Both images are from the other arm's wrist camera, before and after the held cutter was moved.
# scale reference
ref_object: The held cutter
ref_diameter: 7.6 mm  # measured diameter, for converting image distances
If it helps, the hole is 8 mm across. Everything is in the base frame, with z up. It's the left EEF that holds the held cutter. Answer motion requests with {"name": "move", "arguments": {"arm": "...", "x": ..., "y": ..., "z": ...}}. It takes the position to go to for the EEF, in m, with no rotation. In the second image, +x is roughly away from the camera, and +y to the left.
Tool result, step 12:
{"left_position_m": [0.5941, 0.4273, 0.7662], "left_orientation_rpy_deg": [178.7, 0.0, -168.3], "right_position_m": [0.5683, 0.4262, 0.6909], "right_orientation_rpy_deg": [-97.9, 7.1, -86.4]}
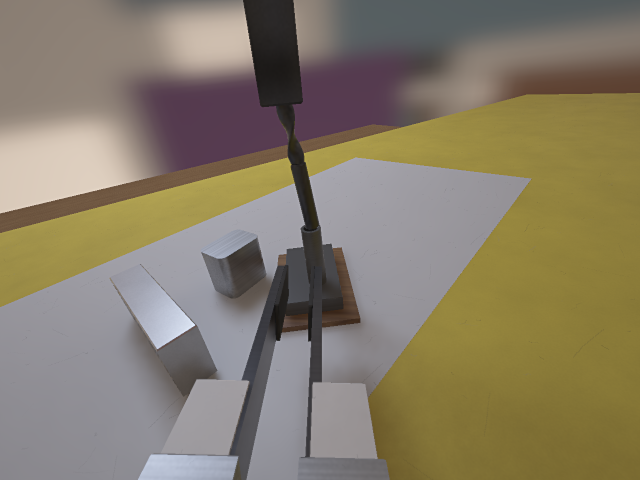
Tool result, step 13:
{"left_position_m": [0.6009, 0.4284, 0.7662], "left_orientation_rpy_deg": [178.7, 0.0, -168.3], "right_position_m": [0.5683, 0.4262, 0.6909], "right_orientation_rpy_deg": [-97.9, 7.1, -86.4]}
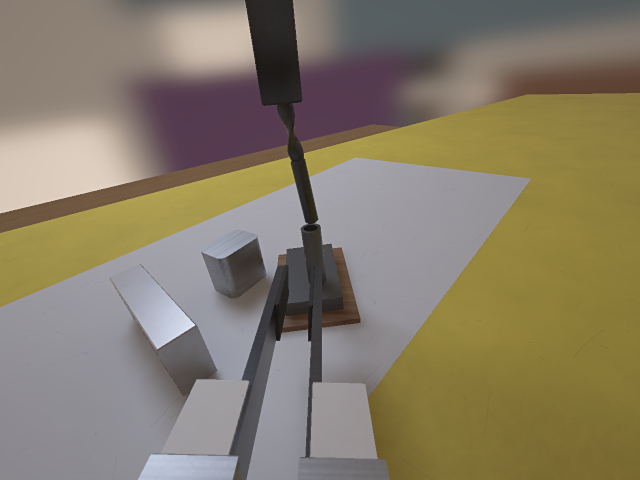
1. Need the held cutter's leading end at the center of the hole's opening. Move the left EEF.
{"name": "move", "arguments": {"arm": "left", "x": 0.6001, "y": 0.4295, "z": 0.7626}}
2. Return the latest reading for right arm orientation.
[-97.9, 7.1, -86.4]
